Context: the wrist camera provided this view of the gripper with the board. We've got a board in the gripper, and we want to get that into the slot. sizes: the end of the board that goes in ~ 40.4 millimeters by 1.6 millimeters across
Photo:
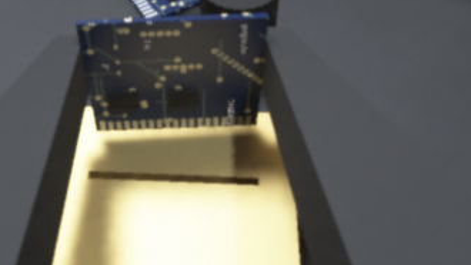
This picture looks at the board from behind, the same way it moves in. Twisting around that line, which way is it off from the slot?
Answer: Counterclockwise.
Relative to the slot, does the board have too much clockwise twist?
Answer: No.
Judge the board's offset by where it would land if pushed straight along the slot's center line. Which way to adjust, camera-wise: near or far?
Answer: Near.
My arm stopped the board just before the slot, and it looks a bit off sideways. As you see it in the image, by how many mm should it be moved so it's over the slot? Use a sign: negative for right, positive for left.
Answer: +2.0 mm
